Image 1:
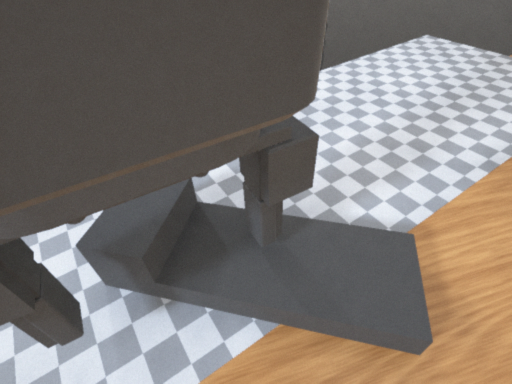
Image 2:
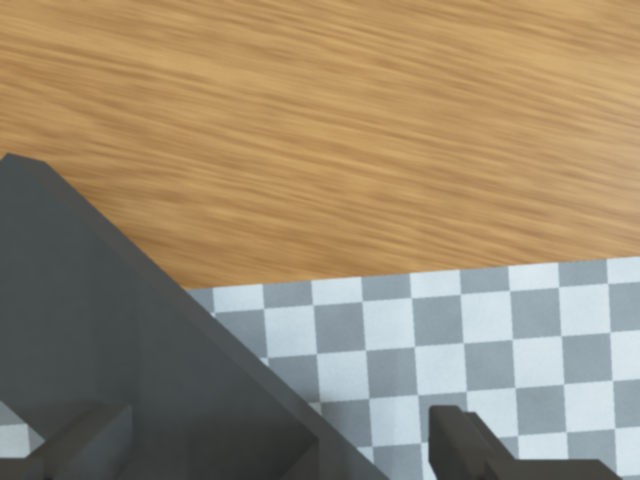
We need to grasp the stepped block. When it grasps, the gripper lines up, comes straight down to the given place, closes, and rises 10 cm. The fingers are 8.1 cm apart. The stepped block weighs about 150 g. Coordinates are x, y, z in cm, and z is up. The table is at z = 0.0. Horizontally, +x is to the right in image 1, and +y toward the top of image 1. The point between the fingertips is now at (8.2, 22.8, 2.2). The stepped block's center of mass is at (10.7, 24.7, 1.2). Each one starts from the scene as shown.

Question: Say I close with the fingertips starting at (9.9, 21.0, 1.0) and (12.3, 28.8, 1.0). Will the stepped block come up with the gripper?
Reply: Yes

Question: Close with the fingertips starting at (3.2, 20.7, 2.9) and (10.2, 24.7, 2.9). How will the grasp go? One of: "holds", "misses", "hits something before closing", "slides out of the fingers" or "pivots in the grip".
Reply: slides out of the fingers

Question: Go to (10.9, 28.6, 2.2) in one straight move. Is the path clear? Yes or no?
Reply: No

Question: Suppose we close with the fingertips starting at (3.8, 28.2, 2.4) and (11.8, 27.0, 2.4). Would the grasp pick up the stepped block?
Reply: Yes

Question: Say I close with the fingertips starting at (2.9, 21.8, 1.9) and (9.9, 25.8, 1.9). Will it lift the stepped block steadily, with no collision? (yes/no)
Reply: no

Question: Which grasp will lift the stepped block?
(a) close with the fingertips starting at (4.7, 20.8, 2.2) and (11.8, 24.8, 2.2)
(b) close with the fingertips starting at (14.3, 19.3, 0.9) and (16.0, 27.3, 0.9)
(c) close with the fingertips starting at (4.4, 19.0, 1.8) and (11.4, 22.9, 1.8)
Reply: (b)

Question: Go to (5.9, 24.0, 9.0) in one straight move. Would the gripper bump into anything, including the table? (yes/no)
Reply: no

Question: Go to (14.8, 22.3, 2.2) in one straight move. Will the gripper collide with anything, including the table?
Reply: No

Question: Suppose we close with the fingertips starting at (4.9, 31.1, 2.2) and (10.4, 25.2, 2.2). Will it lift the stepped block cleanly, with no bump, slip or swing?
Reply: No

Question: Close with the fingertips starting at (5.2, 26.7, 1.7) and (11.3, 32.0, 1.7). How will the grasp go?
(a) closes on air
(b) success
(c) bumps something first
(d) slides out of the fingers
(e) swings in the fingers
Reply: c
